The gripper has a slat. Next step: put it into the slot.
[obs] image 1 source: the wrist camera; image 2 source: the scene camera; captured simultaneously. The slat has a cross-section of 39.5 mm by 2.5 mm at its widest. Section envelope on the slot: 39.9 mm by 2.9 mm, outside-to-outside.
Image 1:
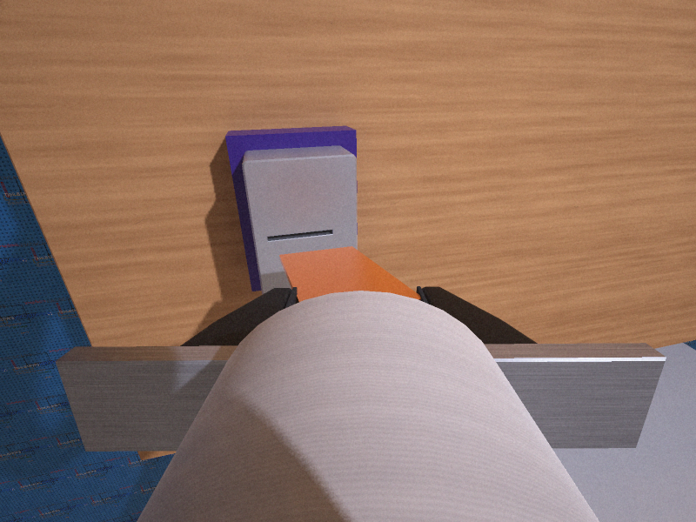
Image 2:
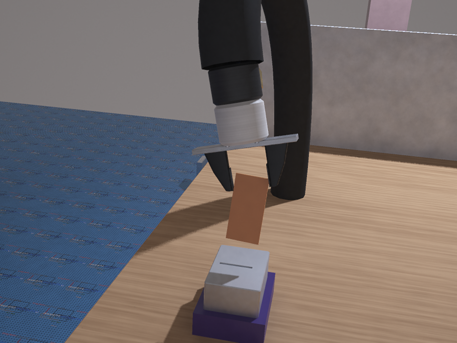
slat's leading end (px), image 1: (316, 252)
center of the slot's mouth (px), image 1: (300, 235)
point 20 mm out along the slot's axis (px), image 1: (304, 248)
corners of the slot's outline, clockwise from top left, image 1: (267, 236), (332, 229), (332, 234), (267, 241)
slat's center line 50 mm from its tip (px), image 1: (342, 282)
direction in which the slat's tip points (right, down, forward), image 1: [-0.30, -0.24, 0.92]
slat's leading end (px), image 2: (242, 241)
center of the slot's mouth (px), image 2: (235, 265)
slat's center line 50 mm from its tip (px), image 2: (248, 200)
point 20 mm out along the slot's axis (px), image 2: (236, 250)
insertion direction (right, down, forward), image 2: [-0.05, 0.94, 0.34]
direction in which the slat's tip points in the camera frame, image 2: [-0.15, 0.97, 0.17]
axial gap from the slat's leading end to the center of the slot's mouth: 32 mm
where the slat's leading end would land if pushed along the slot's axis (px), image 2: (240, 264)
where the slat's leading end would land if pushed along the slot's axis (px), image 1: (308, 230)
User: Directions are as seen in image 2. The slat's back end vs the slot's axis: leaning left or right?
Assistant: right
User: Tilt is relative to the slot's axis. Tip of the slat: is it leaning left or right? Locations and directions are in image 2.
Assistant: Left.
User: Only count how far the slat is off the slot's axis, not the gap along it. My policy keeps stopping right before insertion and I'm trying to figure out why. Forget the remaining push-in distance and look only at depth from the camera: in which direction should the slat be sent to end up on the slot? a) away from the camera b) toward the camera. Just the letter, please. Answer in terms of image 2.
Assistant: b
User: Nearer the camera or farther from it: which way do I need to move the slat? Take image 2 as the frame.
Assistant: Nearer the camera.
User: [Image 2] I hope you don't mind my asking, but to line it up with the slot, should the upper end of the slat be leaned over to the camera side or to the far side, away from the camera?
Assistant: Camera side
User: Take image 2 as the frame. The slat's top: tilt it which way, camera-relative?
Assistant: Toward the camera.
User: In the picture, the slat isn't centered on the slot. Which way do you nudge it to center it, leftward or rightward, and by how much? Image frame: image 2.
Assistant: Leftward, 6 mm
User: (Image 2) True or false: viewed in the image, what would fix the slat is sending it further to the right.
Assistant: False
